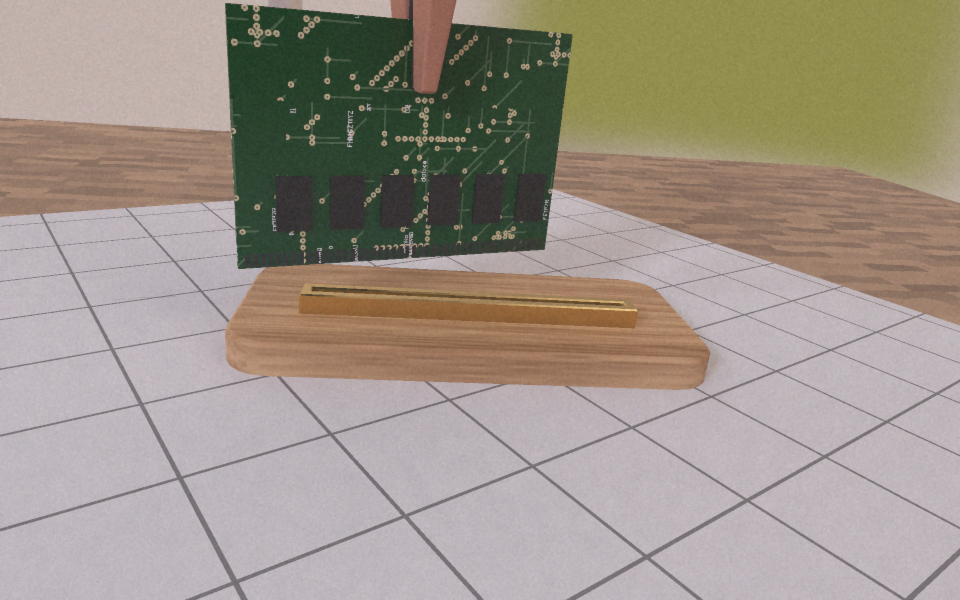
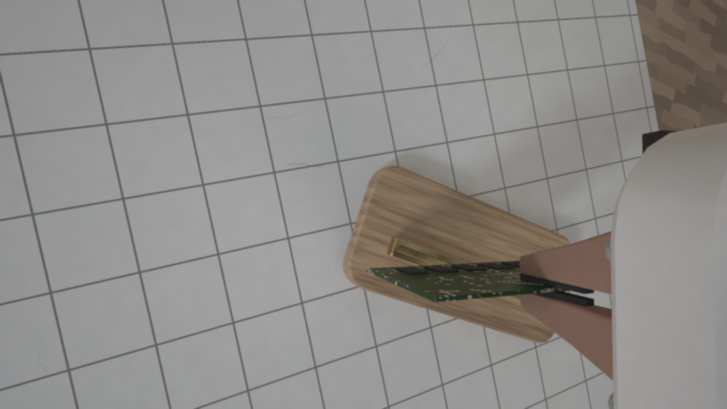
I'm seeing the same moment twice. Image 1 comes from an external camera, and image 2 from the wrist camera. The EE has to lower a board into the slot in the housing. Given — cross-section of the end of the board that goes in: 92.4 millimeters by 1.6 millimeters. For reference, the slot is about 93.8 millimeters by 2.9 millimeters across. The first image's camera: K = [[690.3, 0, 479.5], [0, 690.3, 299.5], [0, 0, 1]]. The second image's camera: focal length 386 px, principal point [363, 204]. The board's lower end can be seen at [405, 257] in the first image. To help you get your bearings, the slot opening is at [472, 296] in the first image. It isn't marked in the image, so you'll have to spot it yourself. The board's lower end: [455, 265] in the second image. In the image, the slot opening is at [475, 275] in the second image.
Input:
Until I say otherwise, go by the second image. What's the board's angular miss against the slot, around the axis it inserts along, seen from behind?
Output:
20 degrees counterclockwise

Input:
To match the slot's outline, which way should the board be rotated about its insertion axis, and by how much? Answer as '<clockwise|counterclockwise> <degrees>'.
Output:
clockwise 20

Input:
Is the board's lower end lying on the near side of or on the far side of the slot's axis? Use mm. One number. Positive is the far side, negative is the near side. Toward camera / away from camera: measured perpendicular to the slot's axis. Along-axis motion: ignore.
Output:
-20

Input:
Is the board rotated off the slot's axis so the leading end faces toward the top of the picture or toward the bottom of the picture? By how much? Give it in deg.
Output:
up, 1°

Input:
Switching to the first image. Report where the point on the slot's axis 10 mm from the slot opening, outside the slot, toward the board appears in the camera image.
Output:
[475, 264]

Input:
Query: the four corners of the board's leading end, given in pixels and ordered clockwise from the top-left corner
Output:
[246, 266], [535, 248], [538, 250], [247, 268]

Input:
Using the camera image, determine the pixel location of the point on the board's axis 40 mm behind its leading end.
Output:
[412, 116]

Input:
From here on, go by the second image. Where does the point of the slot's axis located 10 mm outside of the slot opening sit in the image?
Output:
[486, 277]

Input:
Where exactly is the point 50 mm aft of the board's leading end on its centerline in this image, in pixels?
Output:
[527, 282]

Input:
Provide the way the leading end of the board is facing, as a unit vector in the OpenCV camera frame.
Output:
[-0.31, 0.02, 0.95]

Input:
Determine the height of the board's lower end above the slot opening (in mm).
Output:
11 mm

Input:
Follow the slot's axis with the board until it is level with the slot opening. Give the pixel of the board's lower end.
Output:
[443, 263]

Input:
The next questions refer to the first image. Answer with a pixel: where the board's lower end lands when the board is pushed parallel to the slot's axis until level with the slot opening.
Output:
[403, 292]
